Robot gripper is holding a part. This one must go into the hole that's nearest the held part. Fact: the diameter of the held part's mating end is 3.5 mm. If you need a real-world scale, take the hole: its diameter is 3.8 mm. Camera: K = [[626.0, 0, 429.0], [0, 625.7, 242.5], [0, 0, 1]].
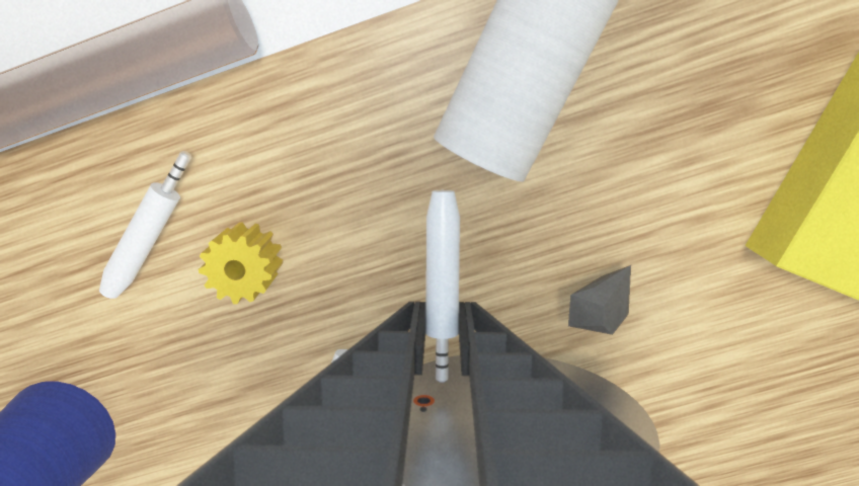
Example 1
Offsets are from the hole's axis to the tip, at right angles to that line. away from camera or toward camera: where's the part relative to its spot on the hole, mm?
away from camera, 3.0 mm

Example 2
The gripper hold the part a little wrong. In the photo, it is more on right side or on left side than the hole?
Right side

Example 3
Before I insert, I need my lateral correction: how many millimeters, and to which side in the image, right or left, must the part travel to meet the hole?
5.0 mm, left

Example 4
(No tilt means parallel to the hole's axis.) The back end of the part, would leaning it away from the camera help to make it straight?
No

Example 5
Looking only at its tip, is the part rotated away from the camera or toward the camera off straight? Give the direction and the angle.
Toward the camera, 6°

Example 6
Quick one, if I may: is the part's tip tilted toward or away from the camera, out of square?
Toward
